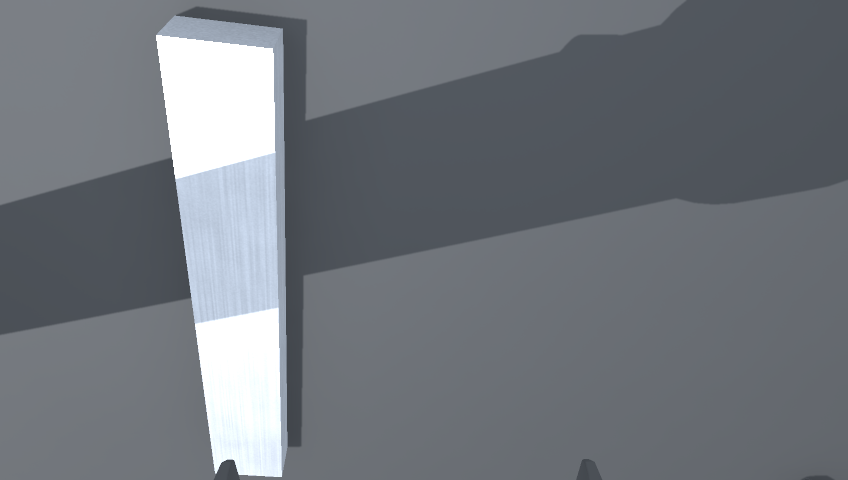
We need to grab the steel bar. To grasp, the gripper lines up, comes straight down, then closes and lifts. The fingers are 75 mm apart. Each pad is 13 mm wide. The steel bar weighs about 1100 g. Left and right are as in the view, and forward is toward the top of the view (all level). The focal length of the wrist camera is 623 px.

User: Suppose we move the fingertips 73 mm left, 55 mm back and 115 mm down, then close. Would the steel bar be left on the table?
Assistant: No.

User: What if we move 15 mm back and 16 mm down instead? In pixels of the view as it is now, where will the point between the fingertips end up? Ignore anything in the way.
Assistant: [409, 451]

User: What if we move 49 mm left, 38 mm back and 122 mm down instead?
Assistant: [292, 259]

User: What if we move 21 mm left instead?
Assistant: [315, 474]

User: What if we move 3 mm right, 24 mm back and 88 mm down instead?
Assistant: [421, 289]

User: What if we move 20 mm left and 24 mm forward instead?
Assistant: [305, 404]

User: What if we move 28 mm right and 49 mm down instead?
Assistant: [507, 314]

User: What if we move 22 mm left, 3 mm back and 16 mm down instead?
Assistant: [318, 421]
